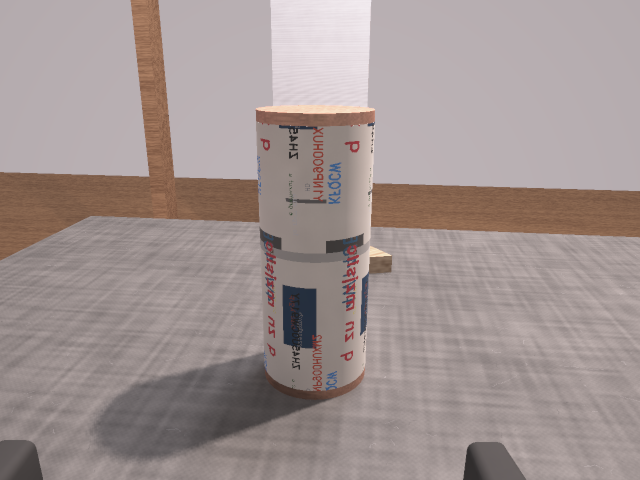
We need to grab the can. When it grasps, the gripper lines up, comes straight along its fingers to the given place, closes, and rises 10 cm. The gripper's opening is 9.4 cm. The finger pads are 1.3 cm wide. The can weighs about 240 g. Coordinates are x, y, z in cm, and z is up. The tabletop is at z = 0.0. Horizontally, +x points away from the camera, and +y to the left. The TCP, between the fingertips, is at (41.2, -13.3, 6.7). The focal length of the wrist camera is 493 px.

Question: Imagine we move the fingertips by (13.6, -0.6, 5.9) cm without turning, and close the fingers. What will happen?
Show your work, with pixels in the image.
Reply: Open fingertips: (195, 127) and (407, 128)
Their height above the table: 12.6 cm
Way in: clear.
The fingers overlap it by 2.3 cm from their tips.
Width at the pads: 5.2 cm
Once gripped, the pads press on it about 5° from head-on.
Weight: about 240 g
Center of mass: (315, 250)
The pads can hold that.
Answer: It's held firmly, and lifts cleanly.

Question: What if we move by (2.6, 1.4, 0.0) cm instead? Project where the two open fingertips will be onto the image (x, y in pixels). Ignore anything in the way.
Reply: (39, 390) and (385, 392)
